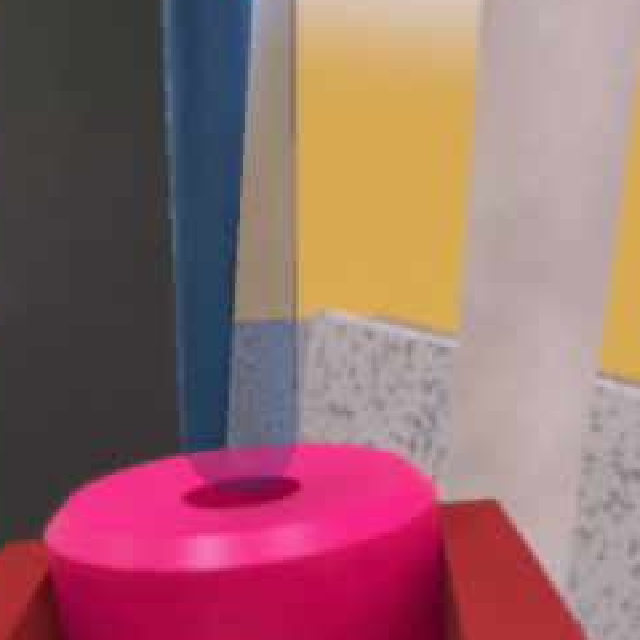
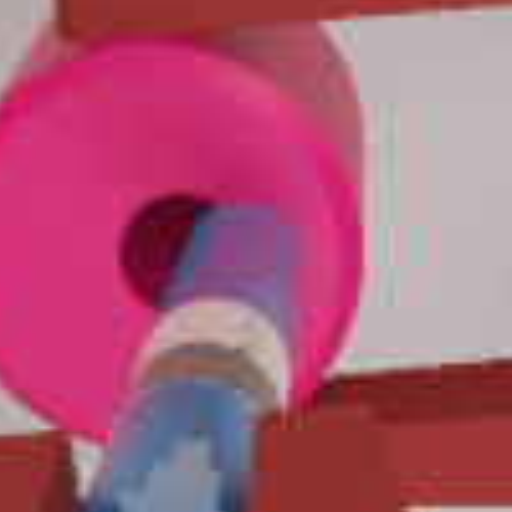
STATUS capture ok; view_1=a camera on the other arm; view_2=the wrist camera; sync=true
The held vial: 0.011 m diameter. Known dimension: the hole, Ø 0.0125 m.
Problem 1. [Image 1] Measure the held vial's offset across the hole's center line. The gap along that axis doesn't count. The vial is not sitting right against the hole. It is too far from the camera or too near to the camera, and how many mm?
Too near to the camera, by 6.4 mm.
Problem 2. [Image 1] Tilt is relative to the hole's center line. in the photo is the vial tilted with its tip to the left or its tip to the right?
left
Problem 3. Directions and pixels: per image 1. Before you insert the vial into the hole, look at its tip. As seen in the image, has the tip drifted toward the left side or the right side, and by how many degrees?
The left side, 6 degrees
